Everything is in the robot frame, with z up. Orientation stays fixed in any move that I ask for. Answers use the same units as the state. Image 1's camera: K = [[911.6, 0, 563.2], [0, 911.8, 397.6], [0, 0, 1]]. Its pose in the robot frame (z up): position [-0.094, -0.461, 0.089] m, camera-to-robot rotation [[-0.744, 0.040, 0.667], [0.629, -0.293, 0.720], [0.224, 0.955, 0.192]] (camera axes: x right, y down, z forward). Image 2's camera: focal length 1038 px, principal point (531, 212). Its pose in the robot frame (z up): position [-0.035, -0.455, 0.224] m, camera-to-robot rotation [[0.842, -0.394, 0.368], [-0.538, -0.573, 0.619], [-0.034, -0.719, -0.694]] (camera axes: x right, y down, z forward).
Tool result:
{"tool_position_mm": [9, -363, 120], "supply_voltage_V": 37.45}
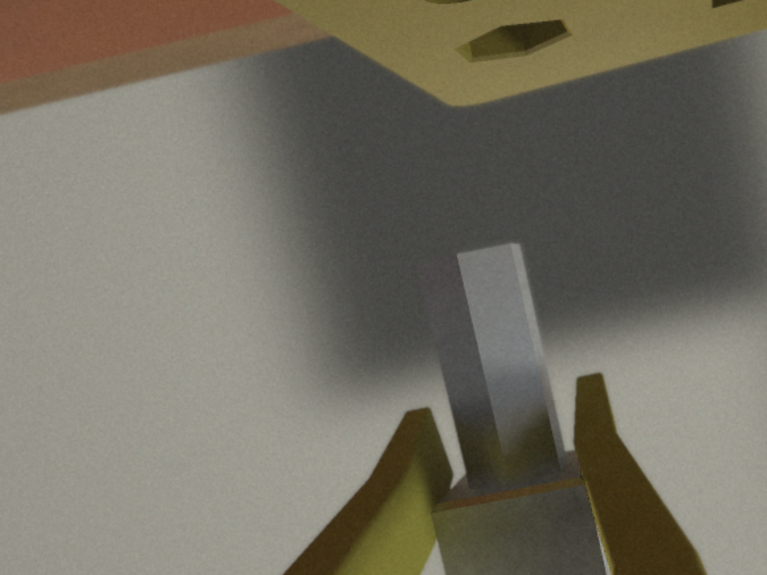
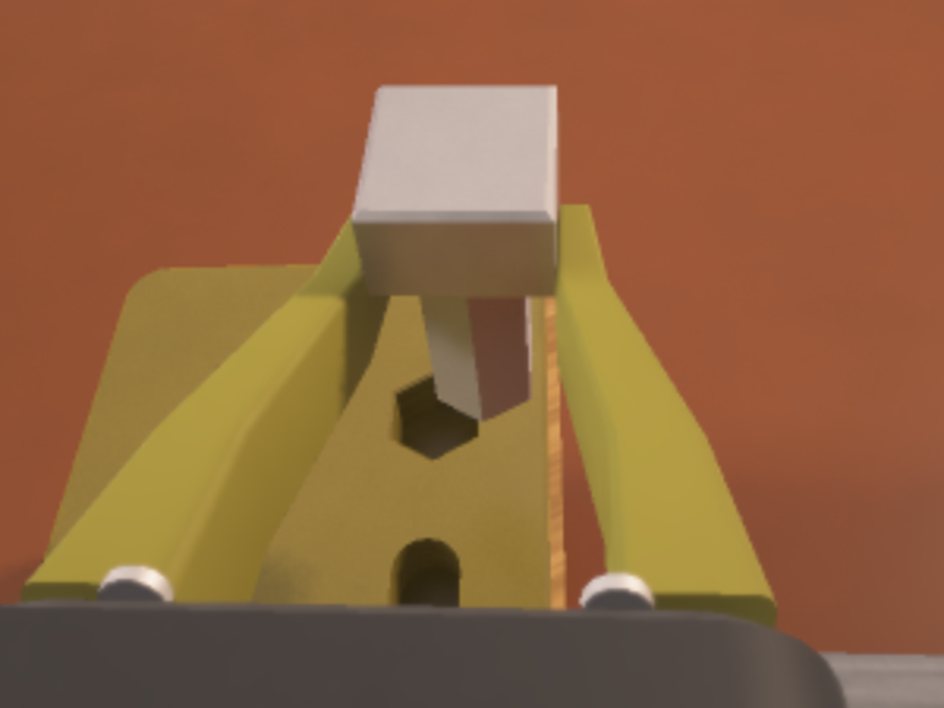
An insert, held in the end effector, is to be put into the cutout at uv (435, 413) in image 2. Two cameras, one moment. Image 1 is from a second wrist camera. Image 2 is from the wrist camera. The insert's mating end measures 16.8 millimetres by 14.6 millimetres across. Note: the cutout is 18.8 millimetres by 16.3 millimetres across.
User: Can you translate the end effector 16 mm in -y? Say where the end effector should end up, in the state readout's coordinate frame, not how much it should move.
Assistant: [9, -379, 120]
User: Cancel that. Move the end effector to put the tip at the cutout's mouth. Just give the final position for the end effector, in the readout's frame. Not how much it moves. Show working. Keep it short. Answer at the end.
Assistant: Now at [9, -363, 120]
Move by [-2, 19, -30]
x: 9 - 2 = 7
y: -363 + 19 = -344
z: 120 - 30 = 90
So: [7, -344, 90]
